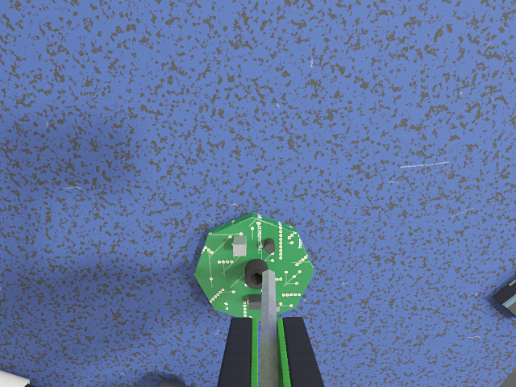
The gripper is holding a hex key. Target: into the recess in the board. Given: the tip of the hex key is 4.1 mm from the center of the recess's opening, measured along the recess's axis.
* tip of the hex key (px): (268, 274)
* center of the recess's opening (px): (256, 279)
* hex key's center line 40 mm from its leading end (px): (268, 359)
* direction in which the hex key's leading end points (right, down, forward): [0.04, -0.40, 0.92]
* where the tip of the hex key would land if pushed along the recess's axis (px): (268, 269)

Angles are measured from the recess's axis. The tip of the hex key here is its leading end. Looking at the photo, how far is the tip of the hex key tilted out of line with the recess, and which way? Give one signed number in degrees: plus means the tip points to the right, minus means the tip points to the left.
3°

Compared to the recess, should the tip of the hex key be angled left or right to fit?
Left.

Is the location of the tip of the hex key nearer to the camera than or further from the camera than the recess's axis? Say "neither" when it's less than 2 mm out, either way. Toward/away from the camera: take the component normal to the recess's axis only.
nearer

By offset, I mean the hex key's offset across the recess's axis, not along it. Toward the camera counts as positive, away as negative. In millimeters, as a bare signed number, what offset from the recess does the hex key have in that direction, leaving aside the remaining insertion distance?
5.0

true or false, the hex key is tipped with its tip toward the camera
true

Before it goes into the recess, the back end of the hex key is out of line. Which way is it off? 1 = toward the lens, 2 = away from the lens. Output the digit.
2
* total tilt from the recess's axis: 7 degrees
